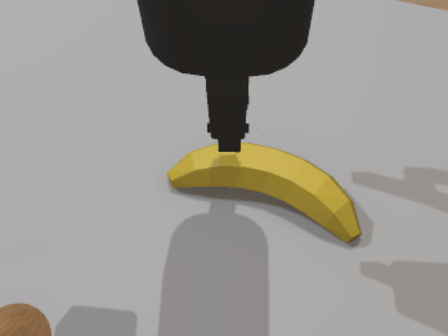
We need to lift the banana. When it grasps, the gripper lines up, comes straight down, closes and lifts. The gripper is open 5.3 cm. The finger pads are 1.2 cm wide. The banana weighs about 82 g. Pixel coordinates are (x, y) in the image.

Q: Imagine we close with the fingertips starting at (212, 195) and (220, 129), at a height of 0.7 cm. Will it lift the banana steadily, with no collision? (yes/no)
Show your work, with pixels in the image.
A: Way in: clear.
The fingers overlap it by 2.3 cm from their tips.
Width at the pads: 3.3 cm
Once gripped, the pads press on it head-on.
Weight: about 82 g
Center of mass: (268, 178), 3.7 cm horizontally from the middle of where it's gripped
The pads can hold that.
Answer: yes
